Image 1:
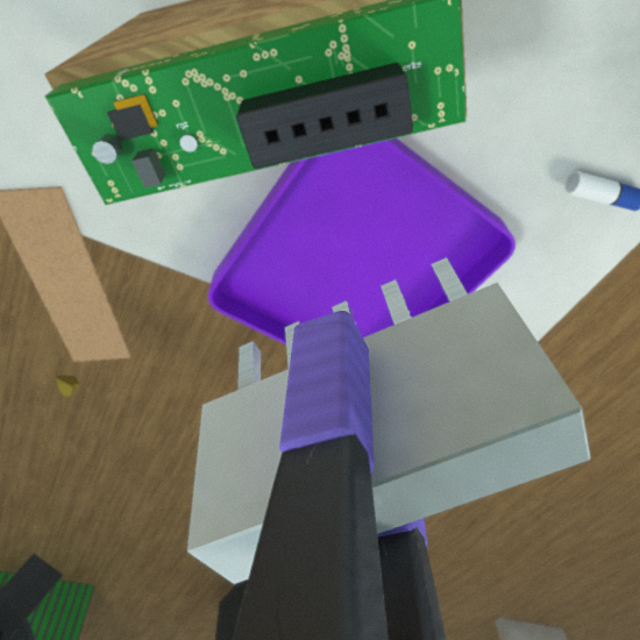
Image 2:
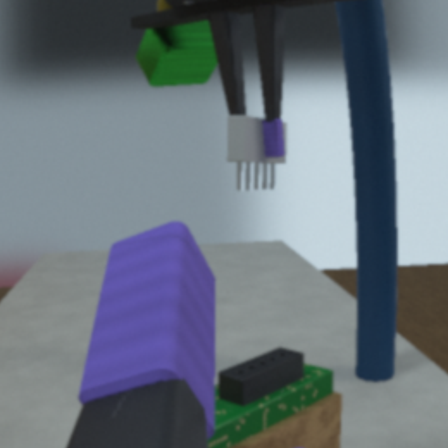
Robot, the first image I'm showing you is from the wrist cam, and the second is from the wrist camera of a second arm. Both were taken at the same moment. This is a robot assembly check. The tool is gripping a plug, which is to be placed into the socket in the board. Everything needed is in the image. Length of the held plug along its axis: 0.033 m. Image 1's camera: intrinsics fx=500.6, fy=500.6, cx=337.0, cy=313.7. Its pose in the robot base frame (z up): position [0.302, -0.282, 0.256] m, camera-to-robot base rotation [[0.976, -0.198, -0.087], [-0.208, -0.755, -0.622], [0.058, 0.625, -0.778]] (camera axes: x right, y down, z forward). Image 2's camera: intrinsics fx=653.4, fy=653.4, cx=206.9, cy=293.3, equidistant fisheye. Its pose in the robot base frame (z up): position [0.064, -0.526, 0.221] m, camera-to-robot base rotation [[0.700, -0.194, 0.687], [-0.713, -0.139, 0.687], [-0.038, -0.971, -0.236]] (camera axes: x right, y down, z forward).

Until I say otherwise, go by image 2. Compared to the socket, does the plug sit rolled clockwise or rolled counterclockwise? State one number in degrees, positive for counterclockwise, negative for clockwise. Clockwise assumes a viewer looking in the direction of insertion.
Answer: 11

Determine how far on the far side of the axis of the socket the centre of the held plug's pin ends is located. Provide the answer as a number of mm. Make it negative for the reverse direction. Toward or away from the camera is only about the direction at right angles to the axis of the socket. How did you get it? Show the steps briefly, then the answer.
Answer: Image 2: leading end at [257, 189], socket at [262, 362]
Image 1: leading end at [342, 309], socket at [326, 124]
Let g be the gap along the axis, d the offset away from image 2's camera, and s the offset to the right in image 2
s ≈ -0.7 mm
In image 2 it looks 79.7 mm out along the axis: 0.94 g + 0.34 d = 79.7
In image 1 it looks 26.5 mm out along the axis: 0.31 g - 0.68 d + 0.66 s = 26.5
Solving: g = 85.1 mm, d = -0.9 mm
Final answer: -0.9

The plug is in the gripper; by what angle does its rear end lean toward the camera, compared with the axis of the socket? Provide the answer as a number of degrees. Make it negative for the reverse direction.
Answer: -3

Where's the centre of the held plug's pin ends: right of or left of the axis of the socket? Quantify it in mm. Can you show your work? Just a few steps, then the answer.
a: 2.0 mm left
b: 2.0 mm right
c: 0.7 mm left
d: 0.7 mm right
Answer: Leading end at [257, 189], socket at [262, 362]
Gap along the axis ≈ 85.0 mm
Pushed straight in, it lands at [261, 362]
Its miss has a component of 1.4 px left
Scale that way ≈ 2.02 px/mm
Offset = 1.4 / 2.02 = 0.7 mm
Final answer: c

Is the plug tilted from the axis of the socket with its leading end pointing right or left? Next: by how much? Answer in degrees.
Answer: left, 3°
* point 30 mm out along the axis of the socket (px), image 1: [331, 165]
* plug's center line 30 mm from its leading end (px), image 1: [381, 481]
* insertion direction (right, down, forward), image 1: [-0.06, -0.63, 0.78]
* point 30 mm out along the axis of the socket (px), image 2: [261, 303]
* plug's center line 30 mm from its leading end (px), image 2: [258, 125]
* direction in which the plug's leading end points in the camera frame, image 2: [-0.02, 0.98, 0.19]
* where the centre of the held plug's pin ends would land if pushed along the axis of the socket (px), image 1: [322, 124]
